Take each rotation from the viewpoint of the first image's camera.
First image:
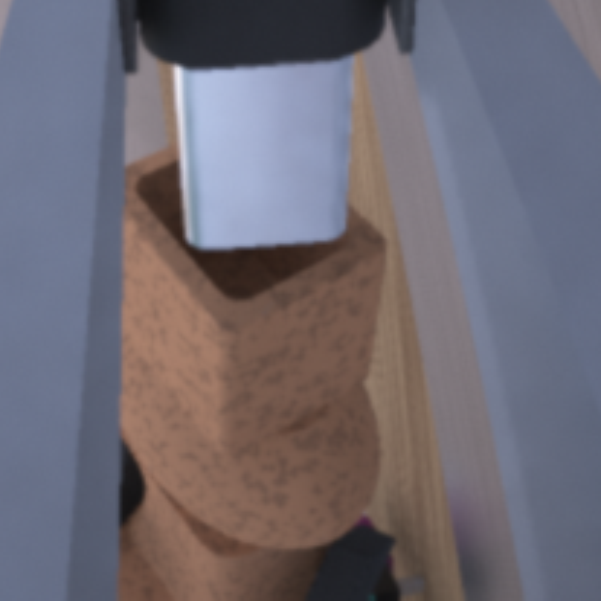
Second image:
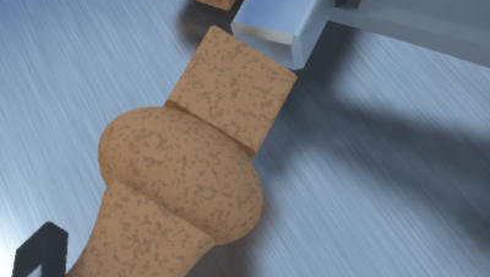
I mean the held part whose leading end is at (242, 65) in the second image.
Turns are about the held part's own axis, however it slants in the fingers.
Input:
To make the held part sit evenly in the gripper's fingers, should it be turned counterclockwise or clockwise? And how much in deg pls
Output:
counterclockwise, 25°
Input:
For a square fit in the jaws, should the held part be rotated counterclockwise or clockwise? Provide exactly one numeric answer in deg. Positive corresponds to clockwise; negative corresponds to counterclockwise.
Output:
-25
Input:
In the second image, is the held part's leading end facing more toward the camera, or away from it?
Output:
away
